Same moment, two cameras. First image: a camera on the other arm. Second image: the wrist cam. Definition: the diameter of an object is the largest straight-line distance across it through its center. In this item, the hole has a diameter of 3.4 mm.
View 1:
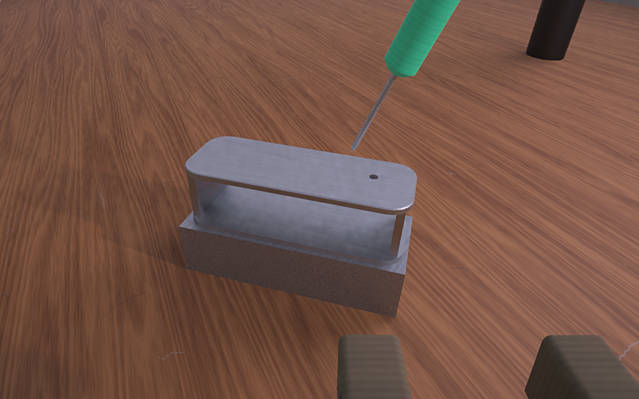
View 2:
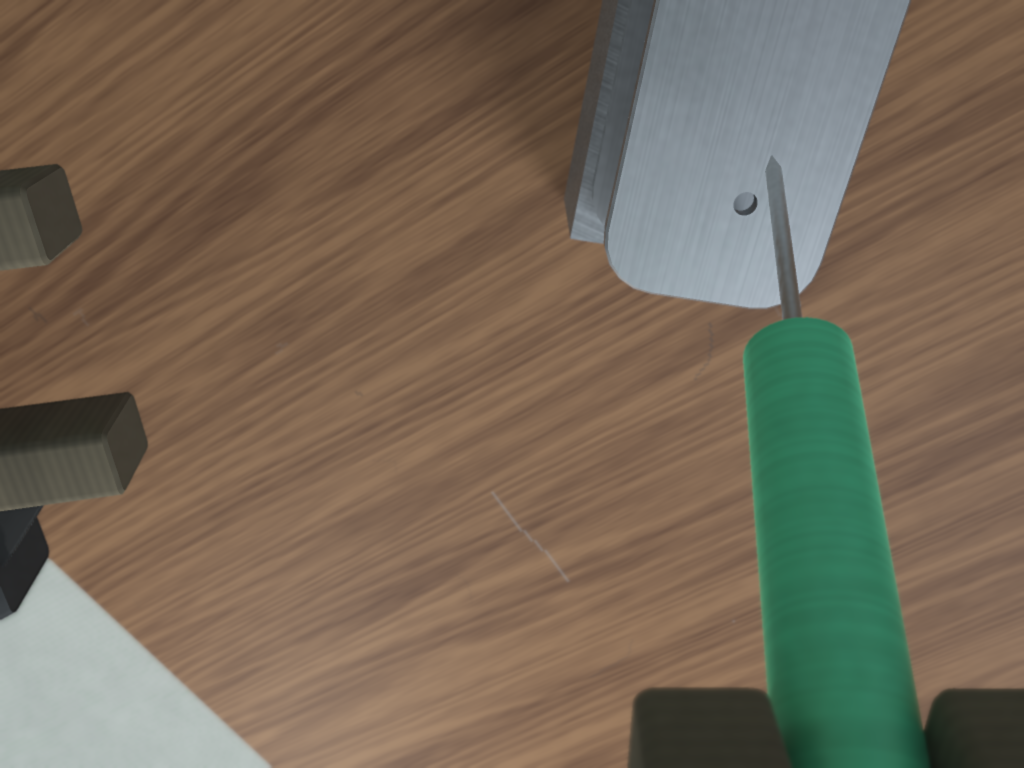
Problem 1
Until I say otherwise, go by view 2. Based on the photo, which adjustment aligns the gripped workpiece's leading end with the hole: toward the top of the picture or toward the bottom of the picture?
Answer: down
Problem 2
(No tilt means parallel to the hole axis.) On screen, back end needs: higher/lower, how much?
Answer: Higher, 20.3°
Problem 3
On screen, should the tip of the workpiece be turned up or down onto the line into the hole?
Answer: down
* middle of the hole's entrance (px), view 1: (373, 176)
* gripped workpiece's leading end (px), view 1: (351, 151)
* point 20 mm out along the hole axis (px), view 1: (380, 126)
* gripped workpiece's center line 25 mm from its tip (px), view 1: (384, 92)
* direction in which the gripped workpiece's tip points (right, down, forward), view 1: [-0.37, 0.67, 0.64]
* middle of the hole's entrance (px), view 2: (745, 203)
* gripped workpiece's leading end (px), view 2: (771, 156)
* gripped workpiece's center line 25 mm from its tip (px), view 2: (788, 291)
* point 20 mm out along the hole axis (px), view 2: (782, 253)
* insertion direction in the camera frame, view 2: [0.00, -0.47, 0.88]
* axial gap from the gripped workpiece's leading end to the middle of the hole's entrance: 9.4 mm
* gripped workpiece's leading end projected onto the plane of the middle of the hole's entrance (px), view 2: (754, 138)
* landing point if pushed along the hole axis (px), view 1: (348, 174)
